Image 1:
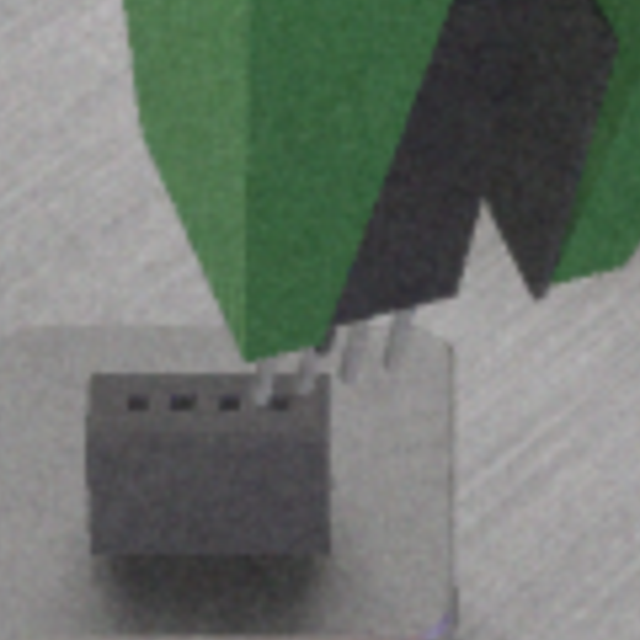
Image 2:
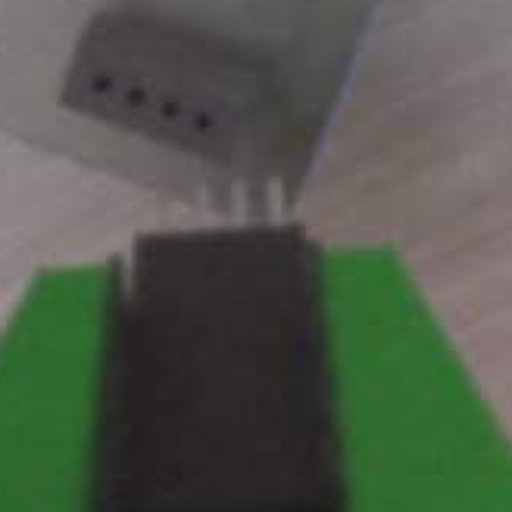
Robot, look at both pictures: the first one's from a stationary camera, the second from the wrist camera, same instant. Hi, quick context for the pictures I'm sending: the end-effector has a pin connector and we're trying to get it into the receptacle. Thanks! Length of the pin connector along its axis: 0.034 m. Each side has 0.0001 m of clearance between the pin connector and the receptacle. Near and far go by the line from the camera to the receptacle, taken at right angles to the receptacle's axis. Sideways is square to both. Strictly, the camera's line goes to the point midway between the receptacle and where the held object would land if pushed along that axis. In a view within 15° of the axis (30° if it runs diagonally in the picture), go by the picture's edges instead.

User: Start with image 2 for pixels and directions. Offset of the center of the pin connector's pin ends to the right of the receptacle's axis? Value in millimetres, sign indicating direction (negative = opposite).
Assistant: +6.4
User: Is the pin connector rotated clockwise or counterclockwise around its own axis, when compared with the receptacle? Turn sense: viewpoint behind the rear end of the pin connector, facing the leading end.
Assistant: Counterclockwise
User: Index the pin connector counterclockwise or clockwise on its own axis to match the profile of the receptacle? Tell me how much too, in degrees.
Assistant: 24° clockwise
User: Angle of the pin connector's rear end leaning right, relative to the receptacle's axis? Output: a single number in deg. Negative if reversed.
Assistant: +9
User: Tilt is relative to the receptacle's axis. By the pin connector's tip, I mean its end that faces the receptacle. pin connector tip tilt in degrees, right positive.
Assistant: -9
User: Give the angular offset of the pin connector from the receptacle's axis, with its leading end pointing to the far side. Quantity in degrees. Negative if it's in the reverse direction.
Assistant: -12
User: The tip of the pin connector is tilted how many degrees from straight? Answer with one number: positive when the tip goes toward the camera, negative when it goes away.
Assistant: +12°
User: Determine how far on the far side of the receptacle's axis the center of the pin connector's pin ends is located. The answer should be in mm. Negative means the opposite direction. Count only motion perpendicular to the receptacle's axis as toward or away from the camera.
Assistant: +2.9
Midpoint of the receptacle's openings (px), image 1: (207, 402)
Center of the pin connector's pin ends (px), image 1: (325, 382)
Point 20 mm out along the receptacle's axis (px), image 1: (196, 118)
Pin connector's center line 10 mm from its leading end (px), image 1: (352, 271)
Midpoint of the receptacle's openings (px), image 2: (153, 104)
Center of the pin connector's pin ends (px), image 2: (220, 186)
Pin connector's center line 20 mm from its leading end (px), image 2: (223, 364)
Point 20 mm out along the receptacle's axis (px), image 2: (112, 192)
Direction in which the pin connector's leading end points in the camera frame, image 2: [-0.07, -0.57, 0.82]
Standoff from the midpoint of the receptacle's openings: 3.9 mm
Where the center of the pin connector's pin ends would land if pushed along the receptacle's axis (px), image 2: (225, 169)
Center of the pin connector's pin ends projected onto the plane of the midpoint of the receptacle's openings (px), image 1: (326, 436)
